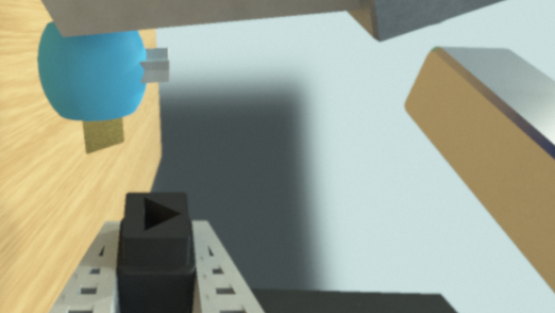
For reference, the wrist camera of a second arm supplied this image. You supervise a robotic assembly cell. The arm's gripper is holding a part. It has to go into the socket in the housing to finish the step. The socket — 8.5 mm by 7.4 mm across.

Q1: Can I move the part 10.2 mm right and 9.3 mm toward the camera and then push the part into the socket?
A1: No. Swing the part's tail end 9° toward the camera, pivoting on its tip. Then make that move, and slide it straight in.
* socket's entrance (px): x=156, y=213
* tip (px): x=100, y=143
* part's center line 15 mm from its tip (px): x=93, y=72
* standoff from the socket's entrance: 10.5 mm
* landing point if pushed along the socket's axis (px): x=104, y=182
